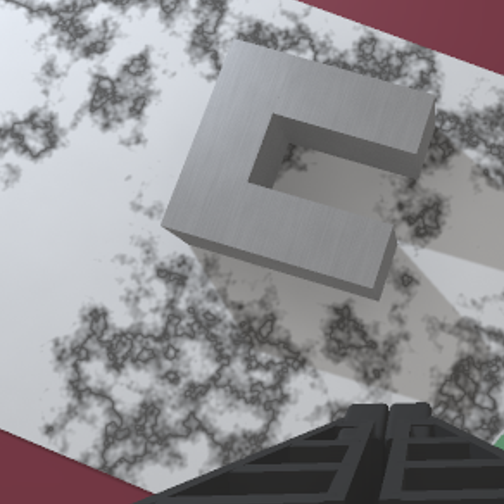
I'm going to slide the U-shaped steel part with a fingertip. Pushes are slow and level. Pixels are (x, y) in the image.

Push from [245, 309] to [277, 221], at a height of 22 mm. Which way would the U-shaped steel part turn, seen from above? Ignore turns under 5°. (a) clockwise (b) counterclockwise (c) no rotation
c
